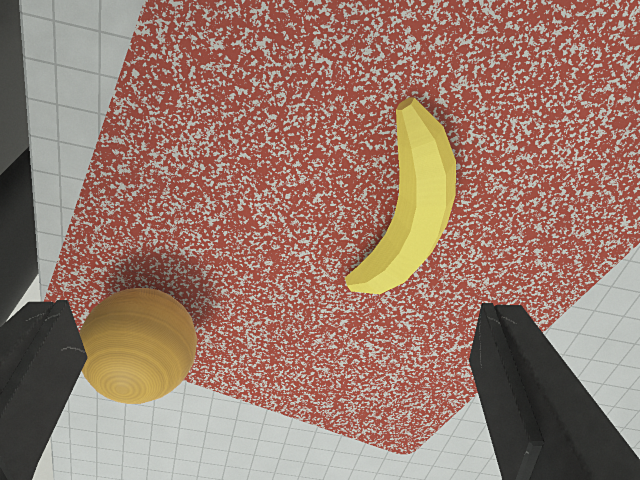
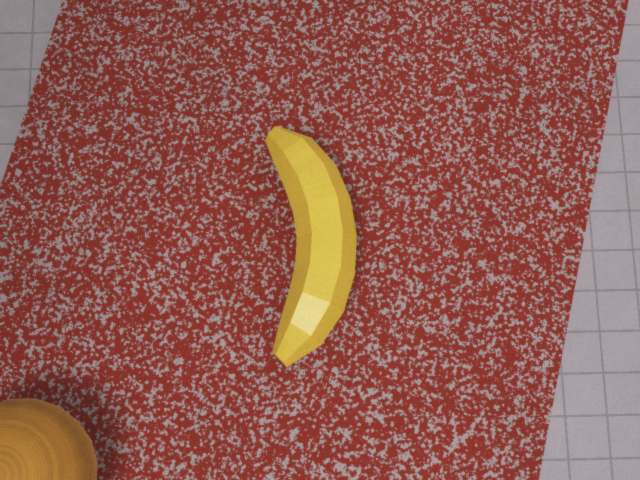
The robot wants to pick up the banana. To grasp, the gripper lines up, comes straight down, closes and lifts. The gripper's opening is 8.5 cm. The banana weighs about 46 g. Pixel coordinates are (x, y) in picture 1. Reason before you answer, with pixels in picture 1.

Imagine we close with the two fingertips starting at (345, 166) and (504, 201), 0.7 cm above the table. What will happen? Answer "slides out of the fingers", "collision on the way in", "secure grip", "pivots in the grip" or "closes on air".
Way in: clear.
The fingers overlap it by 1.8 cm from their tips.
Width at the pads: 3.2 cm
Once gripped, the pads press on it about 5° from head-on.
Weight: about 46 g
Center of mass: (410, 217), 1.8 cm horizontally from the middle of where it's gripped
The pads can hold that.
Answer: secure grip
